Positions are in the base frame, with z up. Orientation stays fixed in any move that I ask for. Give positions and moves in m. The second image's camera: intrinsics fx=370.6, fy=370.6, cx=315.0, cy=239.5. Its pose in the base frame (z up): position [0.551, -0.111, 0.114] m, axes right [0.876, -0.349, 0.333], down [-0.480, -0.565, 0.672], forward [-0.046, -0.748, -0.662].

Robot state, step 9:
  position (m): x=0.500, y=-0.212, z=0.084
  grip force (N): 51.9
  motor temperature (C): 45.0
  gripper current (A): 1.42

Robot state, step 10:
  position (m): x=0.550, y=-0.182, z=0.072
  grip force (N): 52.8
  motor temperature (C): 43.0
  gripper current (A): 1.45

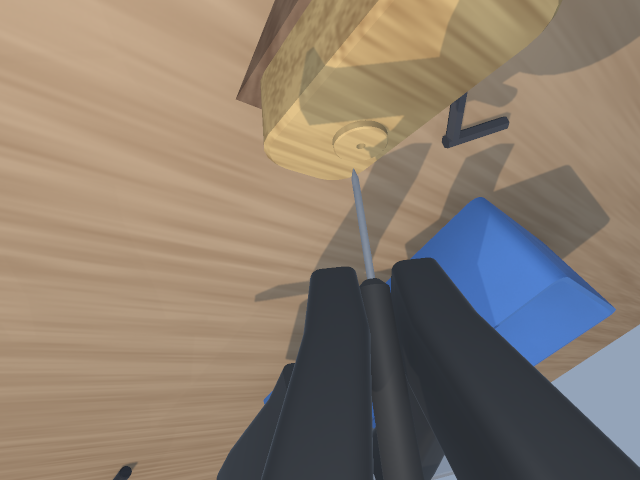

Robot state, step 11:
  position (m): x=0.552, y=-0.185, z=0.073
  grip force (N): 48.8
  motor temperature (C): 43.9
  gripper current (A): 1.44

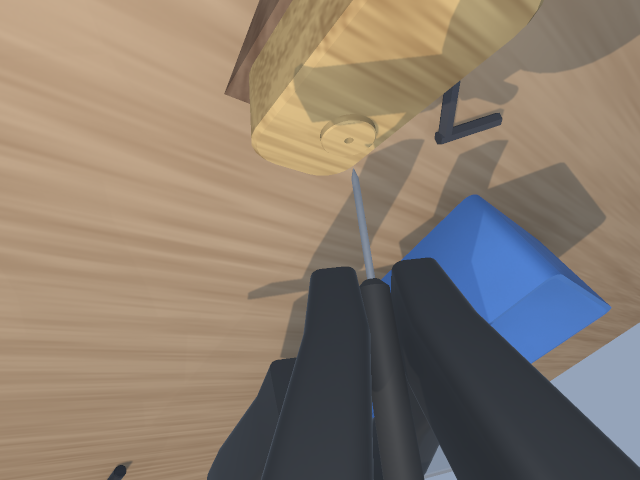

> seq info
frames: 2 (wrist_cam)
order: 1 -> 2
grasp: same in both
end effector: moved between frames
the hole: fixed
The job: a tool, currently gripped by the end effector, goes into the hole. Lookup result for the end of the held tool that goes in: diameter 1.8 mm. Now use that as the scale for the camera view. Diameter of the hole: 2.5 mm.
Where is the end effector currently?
x=0.552, y=-0.185, z=0.073
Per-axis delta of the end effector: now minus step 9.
x=0.052, y=0.027, z=-0.011
